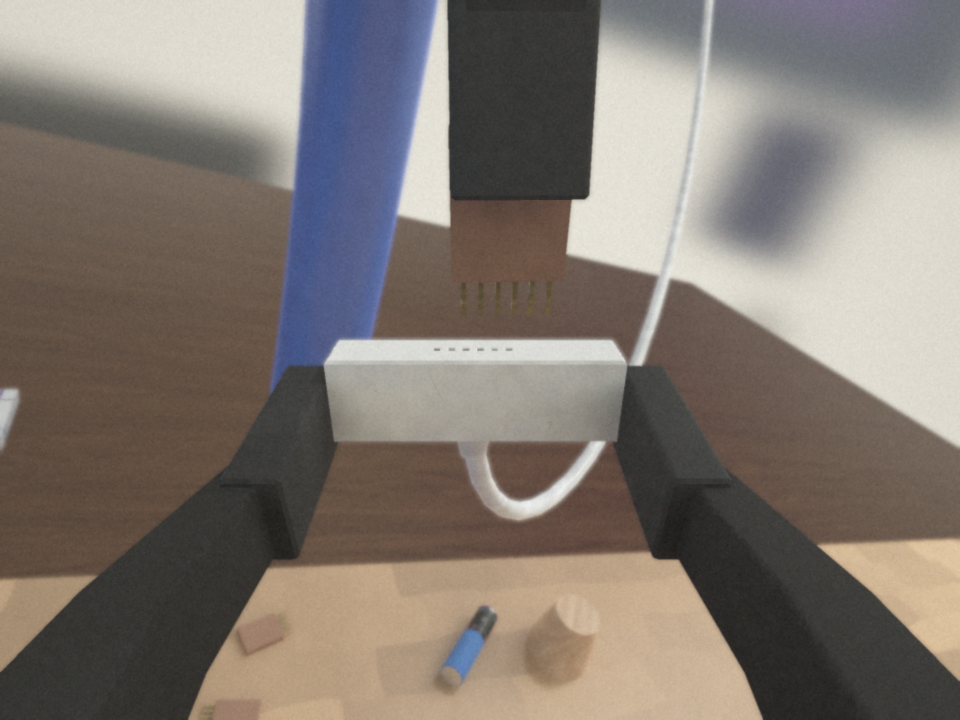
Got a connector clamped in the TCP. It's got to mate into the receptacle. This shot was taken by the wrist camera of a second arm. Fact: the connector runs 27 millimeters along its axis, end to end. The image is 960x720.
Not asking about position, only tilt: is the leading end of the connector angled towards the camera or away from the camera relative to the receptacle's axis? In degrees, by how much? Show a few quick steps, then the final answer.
If it were straight, the connector would be seen about 70° from end-on
It's seen about 62° from end-on
Its tail end leans 70 - 62 = 8° towards the camera, so its leading end points away from the camera
Final answer: 8 degrees away
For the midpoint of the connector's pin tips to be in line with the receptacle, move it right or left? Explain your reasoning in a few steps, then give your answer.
Leading end at (505, 314), receptacle at (473, 349)
Gap along the axis ≈ 9.8 mm
Pushed straight in, it lands at (503, 371)
Its miss has a component of 31.0 px right
Scale that way ≈ 5.91 px/mm
Offset = 31.0 / 5.91 = 5.2 mm
Final answer: Left
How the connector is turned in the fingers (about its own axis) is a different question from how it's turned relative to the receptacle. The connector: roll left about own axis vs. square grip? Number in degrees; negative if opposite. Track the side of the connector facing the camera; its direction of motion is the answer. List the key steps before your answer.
Across its leading end, its midline runs from (461, 315) to (548, 313)
Square in the fingers, that would run from (461, 315) to (548, 313)
So it's rolled about 0°
Final answer: 0
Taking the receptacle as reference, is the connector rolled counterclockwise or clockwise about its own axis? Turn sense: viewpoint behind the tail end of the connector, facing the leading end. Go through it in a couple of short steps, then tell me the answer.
Across its leading end, its midline runs from (461, 315) to (548, 313)
Matched to the receptacle, that would run from (461, 314) to (549, 314)
So it's rolled about 2° counterclockwise
Final answer: Counterclockwise
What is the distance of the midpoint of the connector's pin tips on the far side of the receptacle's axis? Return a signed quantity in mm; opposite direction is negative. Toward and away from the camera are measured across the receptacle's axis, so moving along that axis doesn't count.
-8.9
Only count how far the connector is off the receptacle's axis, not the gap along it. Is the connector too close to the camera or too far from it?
Too close
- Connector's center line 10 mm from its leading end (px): (507, 252)
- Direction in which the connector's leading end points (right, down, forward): [0.00, 0.84, 0.54]
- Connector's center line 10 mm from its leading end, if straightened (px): (506, 249)
